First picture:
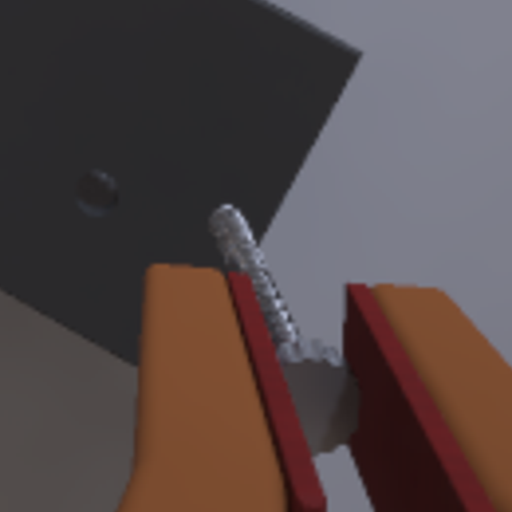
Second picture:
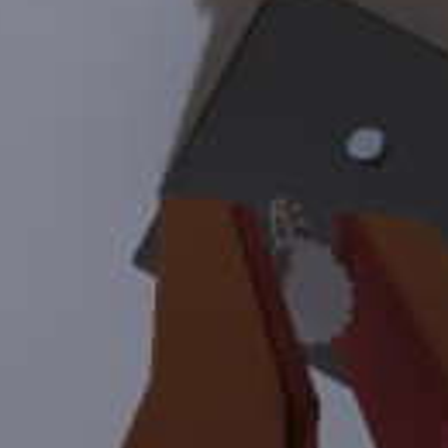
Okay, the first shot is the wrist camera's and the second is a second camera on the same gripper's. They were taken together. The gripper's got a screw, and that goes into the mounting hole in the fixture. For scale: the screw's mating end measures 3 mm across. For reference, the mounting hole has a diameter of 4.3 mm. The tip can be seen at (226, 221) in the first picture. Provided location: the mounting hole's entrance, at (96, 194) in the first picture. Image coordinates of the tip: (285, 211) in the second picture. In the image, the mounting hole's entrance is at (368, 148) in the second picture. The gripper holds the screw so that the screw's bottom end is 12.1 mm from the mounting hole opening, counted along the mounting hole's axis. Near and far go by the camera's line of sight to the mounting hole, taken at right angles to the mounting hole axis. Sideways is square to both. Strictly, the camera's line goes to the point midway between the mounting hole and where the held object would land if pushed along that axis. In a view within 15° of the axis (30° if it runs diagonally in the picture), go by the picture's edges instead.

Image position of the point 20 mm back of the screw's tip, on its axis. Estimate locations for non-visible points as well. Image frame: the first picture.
(293, 369)
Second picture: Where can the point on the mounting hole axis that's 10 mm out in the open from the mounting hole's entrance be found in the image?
(394, 184)
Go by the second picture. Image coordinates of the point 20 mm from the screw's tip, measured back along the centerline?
(300, 277)
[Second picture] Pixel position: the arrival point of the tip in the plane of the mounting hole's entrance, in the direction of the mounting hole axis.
(266, 164)
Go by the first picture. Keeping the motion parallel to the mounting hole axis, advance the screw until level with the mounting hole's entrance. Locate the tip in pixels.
(210, 174)
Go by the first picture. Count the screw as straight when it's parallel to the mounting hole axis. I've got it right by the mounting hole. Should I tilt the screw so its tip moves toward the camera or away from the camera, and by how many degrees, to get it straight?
Tip away from the camera, 9°
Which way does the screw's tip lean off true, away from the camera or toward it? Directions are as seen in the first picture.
Toward
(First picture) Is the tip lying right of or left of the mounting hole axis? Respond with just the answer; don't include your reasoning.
Right
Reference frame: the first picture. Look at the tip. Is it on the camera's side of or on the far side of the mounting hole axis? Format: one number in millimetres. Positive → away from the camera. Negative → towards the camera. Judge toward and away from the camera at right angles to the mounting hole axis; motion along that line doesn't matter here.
-0.2
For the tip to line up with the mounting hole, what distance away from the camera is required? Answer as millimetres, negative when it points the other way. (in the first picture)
0.2
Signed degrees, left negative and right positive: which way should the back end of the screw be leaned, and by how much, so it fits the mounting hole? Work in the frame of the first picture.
-5°
